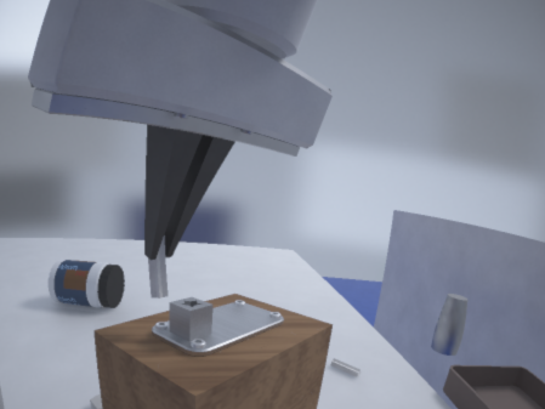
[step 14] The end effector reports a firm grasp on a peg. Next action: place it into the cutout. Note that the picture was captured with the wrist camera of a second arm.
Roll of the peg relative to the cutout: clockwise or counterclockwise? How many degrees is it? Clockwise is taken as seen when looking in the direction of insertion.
Unclear from this view: probably between 5.0 degrees clockwise and 28.0 degrees counterclockwise. A closer look or another angle would help.
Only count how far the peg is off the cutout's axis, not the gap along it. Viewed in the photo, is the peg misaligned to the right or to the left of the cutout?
Left
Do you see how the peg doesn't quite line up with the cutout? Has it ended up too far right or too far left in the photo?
It's ended up too far left.
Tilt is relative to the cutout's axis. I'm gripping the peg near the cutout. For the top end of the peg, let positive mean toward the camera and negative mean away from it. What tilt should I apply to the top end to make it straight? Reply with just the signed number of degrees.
6.9
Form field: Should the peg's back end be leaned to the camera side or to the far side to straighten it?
The back end should be leaned 6.9° to the camera side.
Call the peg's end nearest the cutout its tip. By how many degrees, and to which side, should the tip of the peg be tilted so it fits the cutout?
5.6° to the left
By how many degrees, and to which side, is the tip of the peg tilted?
5.6° to the right
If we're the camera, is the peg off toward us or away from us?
away from us
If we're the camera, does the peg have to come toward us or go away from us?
toward us
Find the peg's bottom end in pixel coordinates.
(159, 296)
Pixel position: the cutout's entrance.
(191, 303)
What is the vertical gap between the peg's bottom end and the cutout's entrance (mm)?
0.8
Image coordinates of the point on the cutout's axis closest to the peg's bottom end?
(191, 301)
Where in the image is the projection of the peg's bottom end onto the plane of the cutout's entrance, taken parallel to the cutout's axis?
(159, 298)
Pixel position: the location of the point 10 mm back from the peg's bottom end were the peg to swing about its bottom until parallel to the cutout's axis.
(159, 275)
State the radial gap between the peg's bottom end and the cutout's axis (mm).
15.3
